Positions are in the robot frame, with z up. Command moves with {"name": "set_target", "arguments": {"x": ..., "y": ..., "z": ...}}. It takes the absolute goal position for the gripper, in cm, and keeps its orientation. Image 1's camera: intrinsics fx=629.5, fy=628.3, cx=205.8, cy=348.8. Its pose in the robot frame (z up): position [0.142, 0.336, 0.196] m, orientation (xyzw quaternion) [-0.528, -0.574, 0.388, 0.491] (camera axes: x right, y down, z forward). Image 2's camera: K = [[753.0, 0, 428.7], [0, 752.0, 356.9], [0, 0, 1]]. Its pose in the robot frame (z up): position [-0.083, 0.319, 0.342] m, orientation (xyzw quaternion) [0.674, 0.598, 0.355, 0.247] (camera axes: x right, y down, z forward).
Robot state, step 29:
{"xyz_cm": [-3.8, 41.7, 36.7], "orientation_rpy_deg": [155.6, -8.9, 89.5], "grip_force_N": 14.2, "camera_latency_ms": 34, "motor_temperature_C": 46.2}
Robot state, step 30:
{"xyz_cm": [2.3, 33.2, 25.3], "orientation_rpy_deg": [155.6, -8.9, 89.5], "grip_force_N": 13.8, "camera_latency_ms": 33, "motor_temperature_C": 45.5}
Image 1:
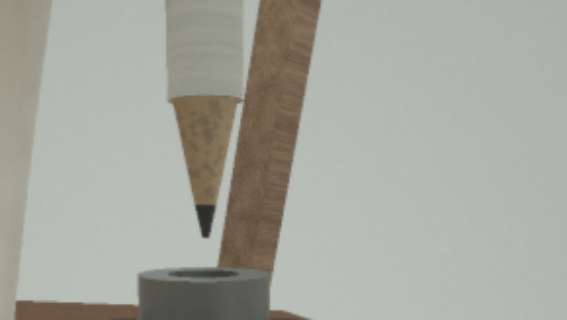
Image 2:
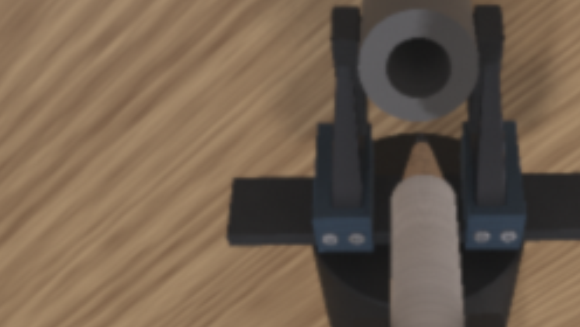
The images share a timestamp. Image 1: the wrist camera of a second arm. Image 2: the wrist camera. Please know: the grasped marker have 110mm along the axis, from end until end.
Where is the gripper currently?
[2.3, 33.2, 25.3]

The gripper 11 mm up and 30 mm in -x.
{"name": "set_target", "arguments": {"x": -0.7, "y": 33.2, "z": 26.4}}

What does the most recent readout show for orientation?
[155.6, -8.9, 89.5]
